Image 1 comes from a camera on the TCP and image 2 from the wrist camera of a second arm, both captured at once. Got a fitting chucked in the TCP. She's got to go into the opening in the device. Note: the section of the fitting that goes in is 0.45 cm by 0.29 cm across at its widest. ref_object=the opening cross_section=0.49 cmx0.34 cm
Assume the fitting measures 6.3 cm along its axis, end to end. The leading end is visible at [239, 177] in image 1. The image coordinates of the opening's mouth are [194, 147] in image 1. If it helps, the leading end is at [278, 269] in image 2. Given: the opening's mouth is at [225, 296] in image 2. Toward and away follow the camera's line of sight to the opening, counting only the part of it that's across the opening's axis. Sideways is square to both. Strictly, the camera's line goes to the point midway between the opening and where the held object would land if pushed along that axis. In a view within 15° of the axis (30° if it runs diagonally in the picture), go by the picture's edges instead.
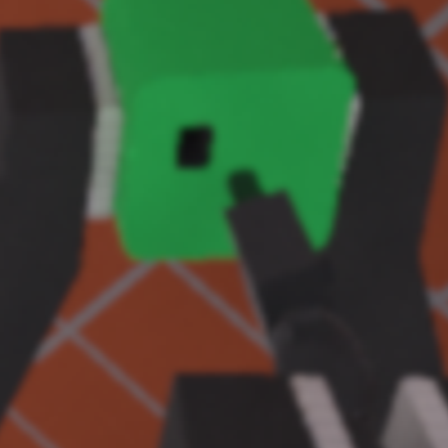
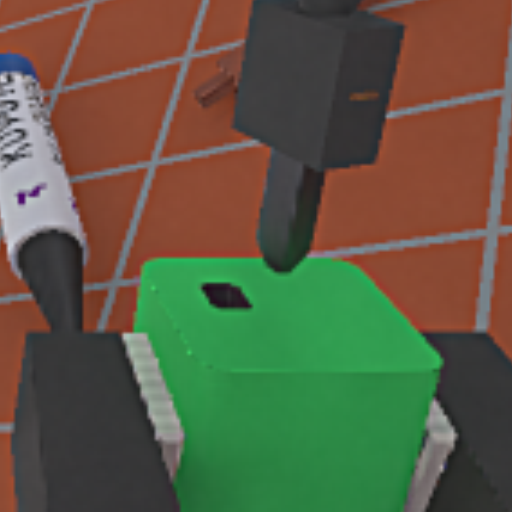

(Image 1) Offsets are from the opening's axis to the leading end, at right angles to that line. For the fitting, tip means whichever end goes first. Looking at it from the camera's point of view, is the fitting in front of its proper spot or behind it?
behind
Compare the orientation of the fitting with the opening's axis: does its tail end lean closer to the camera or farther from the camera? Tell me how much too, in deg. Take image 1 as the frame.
1° closer
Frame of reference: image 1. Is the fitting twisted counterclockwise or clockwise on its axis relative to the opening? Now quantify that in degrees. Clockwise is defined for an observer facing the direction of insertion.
19° counterclockwise
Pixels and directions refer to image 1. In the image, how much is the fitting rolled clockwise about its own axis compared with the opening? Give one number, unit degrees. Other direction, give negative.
-19
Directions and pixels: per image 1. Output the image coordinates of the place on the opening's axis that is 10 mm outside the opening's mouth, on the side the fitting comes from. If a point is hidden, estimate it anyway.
[216, 205]
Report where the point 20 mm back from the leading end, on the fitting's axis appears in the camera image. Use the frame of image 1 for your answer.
[291, 301]
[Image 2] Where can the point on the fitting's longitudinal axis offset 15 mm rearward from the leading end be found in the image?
[308, 106]
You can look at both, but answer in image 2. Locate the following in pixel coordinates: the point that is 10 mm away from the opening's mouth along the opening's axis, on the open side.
[243, 194]
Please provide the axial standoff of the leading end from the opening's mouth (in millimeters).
3.4
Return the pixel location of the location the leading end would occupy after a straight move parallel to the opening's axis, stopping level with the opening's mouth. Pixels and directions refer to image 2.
[271, 303]
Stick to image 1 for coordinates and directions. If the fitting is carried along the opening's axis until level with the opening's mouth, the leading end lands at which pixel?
[231, 158]
